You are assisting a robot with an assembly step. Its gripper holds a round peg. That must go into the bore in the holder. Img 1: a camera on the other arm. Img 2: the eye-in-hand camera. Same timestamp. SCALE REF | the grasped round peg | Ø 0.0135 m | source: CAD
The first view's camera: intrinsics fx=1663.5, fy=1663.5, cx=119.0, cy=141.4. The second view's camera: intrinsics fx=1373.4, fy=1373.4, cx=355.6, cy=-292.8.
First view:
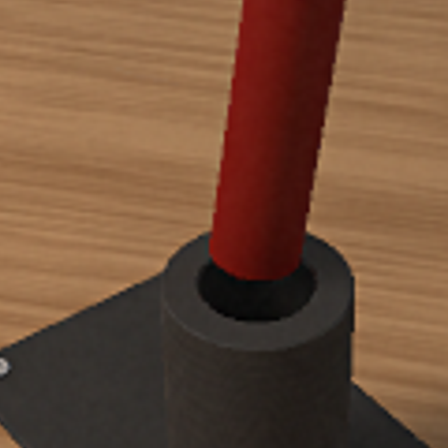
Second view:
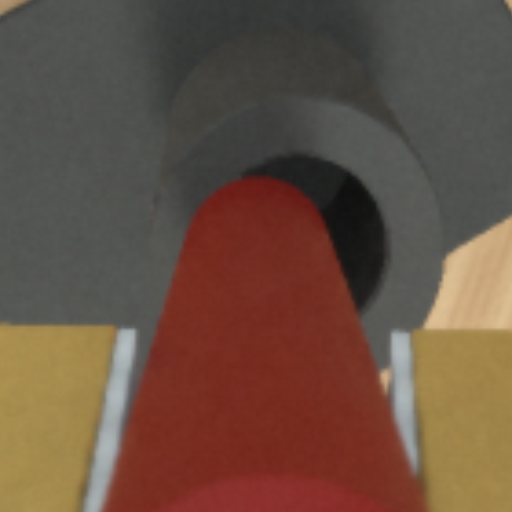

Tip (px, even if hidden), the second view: (256, 251)
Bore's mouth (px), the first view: (257, 282)
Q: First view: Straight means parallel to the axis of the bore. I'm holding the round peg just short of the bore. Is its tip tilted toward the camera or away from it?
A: Toward the camera.
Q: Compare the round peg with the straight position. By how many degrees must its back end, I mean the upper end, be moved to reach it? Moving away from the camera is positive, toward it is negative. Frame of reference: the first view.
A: -2.5°
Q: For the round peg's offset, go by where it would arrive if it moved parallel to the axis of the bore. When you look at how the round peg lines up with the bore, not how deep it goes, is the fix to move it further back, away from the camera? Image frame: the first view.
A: No
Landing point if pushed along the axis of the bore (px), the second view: (256, 248)
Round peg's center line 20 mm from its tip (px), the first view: (271, 146)
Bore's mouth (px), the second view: (298, 248)
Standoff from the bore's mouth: 1 mm
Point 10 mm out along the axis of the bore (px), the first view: (256, 227)
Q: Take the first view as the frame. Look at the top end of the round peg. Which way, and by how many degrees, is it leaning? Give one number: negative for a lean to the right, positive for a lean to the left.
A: -7.3°
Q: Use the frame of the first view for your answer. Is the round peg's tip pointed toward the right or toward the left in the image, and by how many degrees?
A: Toward the left, 7.3°
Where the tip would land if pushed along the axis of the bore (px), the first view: (253, 264)
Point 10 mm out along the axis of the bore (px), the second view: (304, 282)
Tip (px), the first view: (253, 260)
